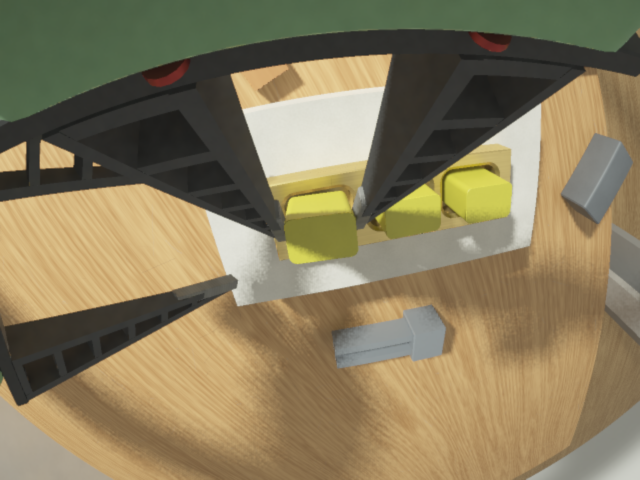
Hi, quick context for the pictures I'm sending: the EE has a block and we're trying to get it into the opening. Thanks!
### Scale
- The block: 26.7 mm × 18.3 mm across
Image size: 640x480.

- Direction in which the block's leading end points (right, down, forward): [-0.03, -0.38, 0.92]
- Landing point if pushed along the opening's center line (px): x=318, y=208
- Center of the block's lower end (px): x=319, y=212
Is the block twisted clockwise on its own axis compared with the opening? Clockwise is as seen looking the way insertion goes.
Yes
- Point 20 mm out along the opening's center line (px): x=325, y=234
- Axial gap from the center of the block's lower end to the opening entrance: 6 mm
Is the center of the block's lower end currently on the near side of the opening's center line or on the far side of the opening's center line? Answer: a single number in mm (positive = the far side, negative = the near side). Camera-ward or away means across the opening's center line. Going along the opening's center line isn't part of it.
-4
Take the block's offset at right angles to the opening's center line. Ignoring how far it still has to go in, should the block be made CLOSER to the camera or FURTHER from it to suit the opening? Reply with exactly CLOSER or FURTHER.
FURTHER
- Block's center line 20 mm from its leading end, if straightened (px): x=323, y=231
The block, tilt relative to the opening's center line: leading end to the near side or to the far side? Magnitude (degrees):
5° to the far side
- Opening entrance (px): x=321, y=216
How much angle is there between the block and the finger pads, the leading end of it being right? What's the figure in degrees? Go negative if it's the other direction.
3
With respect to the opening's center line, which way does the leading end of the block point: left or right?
Right
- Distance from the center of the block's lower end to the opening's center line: 4 mm
